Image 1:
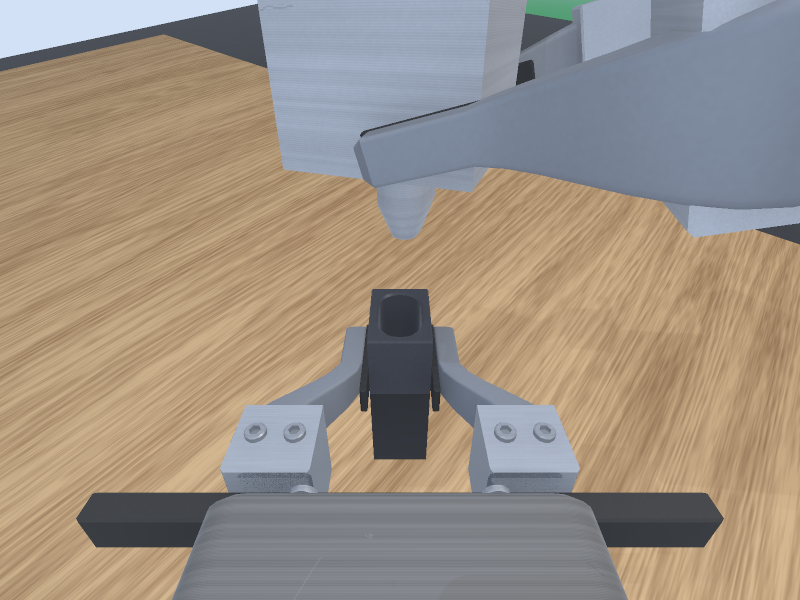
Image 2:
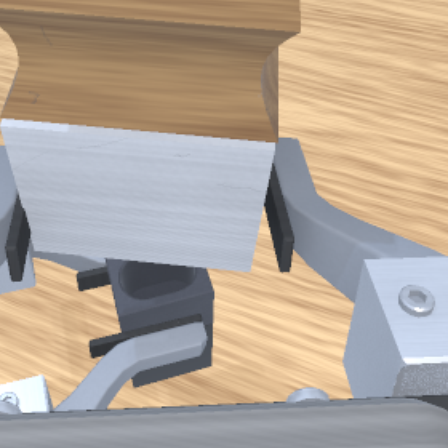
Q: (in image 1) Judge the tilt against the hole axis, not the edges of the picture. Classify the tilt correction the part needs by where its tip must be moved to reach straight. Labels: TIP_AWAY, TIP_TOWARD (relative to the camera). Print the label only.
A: TIP_AWAY
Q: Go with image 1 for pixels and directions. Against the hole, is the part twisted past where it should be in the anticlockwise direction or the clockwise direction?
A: clockwise
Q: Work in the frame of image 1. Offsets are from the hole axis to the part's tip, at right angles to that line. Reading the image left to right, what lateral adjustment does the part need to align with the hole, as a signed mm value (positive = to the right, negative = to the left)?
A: -1.7 mm
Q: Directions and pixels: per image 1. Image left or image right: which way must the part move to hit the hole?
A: Image left
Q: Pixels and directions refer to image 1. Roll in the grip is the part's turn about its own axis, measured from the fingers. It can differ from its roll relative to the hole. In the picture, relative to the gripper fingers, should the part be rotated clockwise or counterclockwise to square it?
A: It should be rotated counterclockwise.
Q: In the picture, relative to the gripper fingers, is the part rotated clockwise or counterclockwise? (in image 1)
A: It's rotated clockwise.
